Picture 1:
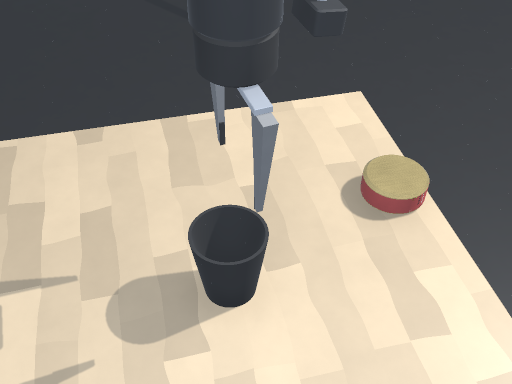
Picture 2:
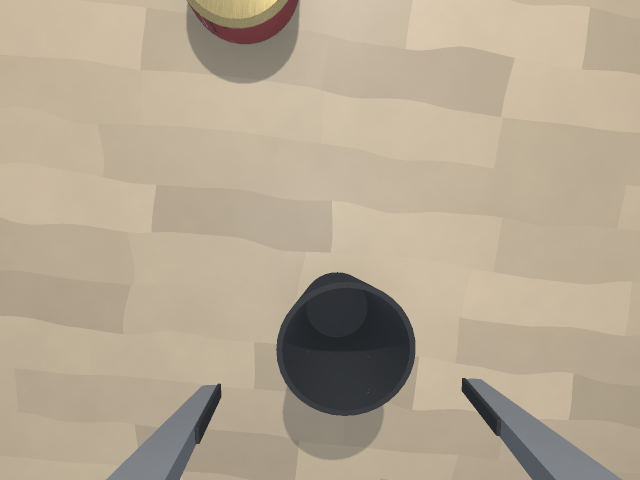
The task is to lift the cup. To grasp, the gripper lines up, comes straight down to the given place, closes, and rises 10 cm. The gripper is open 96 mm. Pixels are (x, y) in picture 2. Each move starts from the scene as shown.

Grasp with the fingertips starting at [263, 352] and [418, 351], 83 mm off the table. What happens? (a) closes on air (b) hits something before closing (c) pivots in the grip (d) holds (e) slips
d

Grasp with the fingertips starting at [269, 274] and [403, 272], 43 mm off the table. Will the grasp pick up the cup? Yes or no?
No

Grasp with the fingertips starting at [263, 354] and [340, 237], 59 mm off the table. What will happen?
It slips out as the fingers close.
